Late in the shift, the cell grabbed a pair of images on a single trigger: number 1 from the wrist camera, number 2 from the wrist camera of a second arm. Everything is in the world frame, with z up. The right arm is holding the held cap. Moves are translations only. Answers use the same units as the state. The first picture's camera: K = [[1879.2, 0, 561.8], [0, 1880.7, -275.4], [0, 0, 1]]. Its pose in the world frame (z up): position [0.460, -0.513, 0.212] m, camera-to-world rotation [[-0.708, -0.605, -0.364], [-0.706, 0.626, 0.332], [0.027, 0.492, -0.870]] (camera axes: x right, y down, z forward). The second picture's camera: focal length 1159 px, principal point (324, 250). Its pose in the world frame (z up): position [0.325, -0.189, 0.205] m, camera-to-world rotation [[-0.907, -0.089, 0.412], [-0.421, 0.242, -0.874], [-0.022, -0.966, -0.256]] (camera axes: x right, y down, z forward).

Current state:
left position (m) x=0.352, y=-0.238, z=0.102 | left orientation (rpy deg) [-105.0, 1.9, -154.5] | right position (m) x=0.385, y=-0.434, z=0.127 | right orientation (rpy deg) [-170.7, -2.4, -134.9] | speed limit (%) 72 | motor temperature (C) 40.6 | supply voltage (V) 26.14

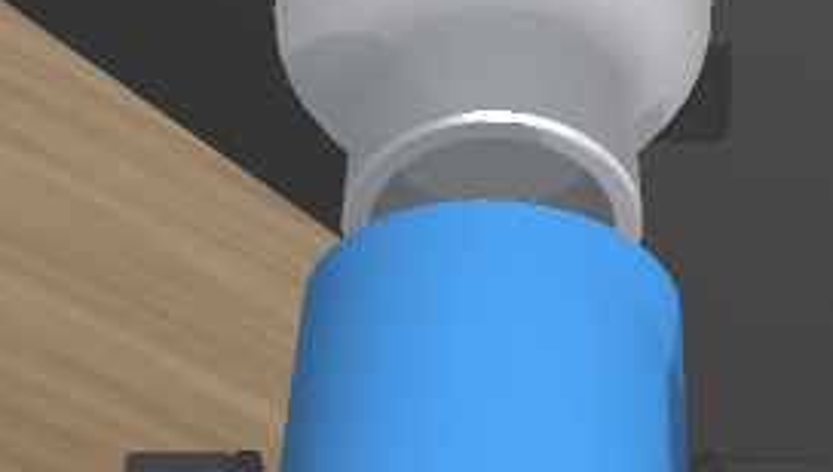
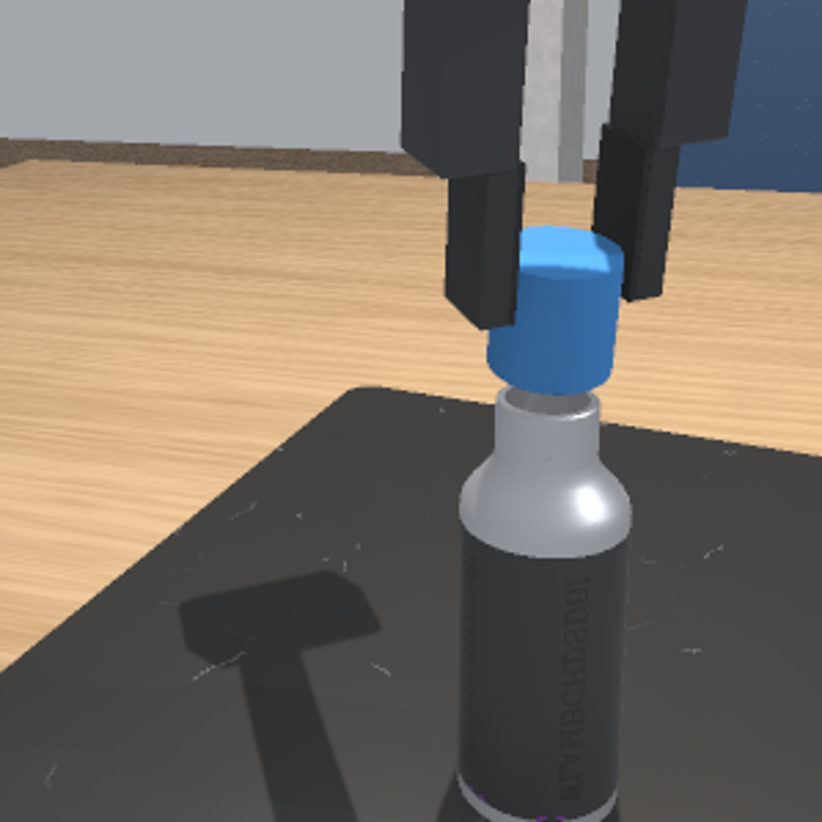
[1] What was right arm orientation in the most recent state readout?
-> [-170.7, -2.4, -134.9]
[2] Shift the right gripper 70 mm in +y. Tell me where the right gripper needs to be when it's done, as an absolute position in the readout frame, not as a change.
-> x=0.385, y=-0.364, z=0.127
